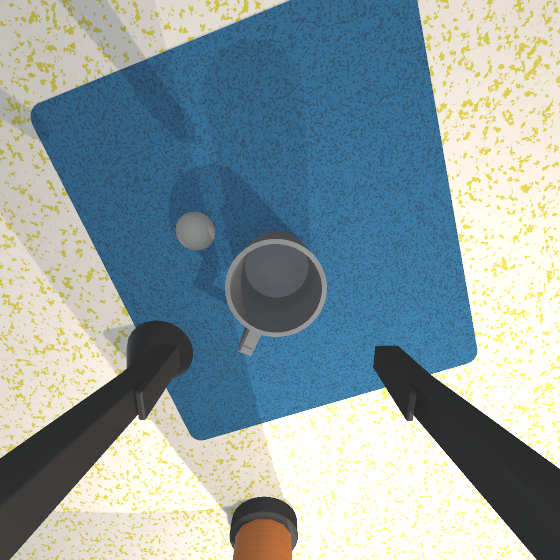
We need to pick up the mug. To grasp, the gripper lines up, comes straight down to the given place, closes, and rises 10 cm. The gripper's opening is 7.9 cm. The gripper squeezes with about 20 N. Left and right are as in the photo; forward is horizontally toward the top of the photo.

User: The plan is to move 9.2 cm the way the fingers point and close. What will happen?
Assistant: It's held firmly, and lifts cleanly.
